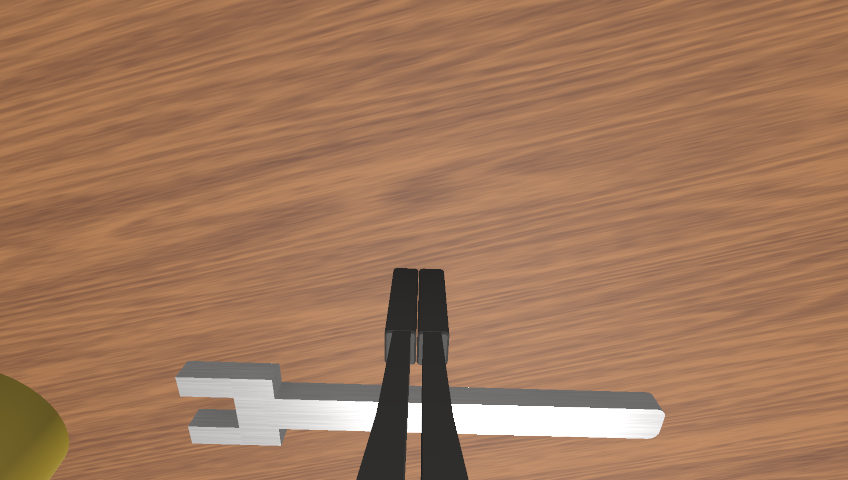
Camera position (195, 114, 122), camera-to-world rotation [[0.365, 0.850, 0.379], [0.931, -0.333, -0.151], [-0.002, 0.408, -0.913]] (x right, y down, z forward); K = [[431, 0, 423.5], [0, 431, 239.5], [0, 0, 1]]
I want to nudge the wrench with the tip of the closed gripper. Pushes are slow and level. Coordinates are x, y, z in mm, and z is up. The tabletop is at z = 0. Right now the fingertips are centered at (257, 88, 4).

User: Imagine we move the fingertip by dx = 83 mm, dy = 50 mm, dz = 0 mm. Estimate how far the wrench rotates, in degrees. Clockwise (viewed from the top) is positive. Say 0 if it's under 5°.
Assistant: 7

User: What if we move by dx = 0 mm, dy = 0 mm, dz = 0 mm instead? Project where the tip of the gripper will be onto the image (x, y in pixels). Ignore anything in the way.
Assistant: (417, 281)
